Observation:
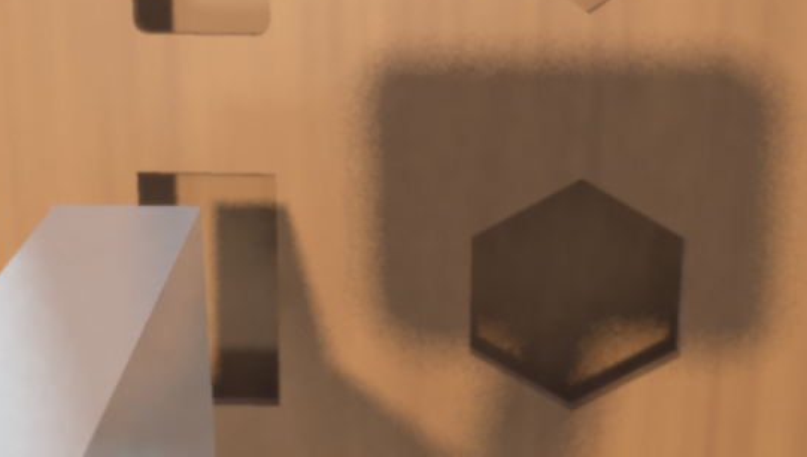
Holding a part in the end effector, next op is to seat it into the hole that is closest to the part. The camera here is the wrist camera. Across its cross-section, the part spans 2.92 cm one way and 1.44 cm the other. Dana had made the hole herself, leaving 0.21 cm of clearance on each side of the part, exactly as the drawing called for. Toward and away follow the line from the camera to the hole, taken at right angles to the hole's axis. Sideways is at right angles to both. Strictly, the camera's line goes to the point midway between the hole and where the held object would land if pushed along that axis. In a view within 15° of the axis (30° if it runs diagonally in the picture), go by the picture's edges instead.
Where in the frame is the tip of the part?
(139, 334)

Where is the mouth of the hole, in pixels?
(209, 291)

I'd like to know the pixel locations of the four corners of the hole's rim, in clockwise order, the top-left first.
(136, 171), (276, 173), (280, 406), (146, 403)

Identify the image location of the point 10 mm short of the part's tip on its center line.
(112, 390)

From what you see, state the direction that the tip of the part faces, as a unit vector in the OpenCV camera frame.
[0.00, -0.32, 0.95]

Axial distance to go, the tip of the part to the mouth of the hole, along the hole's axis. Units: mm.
33 mm

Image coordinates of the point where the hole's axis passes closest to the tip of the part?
(142, 410)

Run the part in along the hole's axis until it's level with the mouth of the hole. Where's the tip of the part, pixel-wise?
(208, 231)

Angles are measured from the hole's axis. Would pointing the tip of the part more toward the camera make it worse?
Yes

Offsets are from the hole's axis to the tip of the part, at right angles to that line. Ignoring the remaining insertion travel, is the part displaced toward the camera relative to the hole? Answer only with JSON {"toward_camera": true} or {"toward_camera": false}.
{"toward_camera": true}

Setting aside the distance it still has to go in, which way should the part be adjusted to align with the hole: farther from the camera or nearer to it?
Farther

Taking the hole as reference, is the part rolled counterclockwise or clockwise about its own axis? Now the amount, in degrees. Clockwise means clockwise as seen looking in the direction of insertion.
0 deg

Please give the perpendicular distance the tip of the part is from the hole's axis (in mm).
8

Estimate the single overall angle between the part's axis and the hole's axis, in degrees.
7
